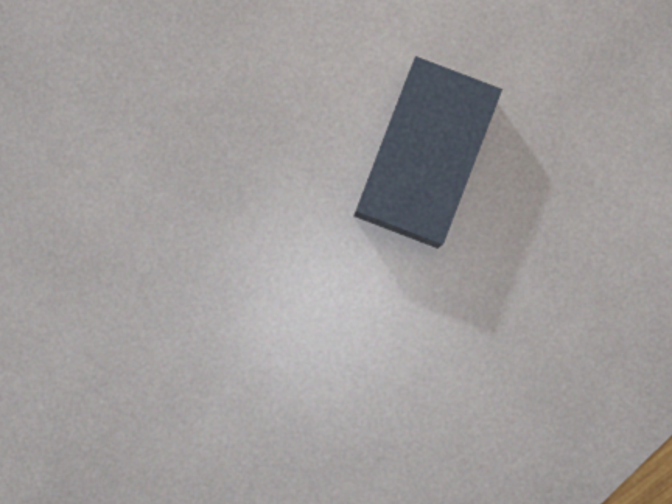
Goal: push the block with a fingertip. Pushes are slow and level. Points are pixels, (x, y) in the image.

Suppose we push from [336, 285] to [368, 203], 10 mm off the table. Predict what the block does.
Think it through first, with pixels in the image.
In the image, it goes mostly up.
The center of mass is at [426, 153].
The push's line passes left of the center of mass.
Pushing up, left of the center of mass, turns it clockwise.
Answer: It slides, and turns clockwise by about 10° (seen from above).
